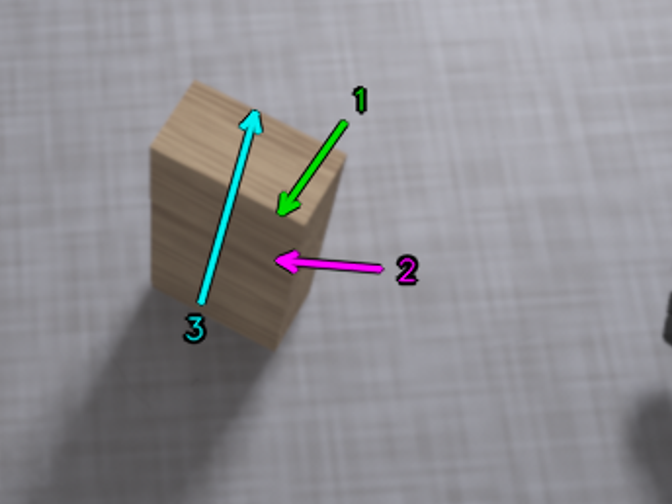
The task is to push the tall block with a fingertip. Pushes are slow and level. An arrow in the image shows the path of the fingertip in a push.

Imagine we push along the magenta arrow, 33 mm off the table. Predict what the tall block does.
It slides along with almost no turn.

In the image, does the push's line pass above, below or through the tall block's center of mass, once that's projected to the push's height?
Through it

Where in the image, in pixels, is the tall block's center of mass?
(238, 227)

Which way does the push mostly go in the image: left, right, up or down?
left
